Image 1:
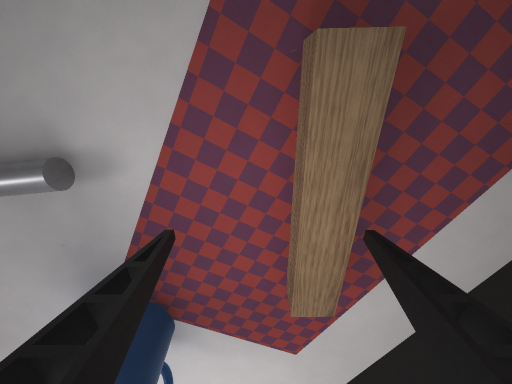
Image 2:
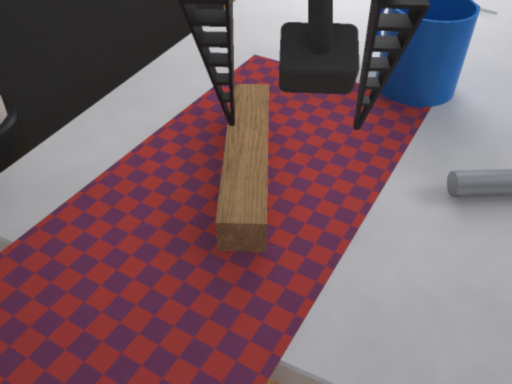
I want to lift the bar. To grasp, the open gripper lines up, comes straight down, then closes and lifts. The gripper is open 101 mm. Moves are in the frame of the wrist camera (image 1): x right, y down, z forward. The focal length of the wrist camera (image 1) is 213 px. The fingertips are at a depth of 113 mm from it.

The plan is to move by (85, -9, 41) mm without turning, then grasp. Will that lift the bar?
No.

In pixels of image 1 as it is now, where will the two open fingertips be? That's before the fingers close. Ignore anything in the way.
(314, 210) and (452, 210)

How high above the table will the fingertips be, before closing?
17 mm

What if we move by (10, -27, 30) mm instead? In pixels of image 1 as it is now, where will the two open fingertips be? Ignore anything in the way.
(206, 184) and (355, 185)

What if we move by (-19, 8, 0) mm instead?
(139, 248) and (329, 248)

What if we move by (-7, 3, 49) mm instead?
(190, 225) and (323, 225)

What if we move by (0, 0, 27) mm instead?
(190, 226) and (343, 226)
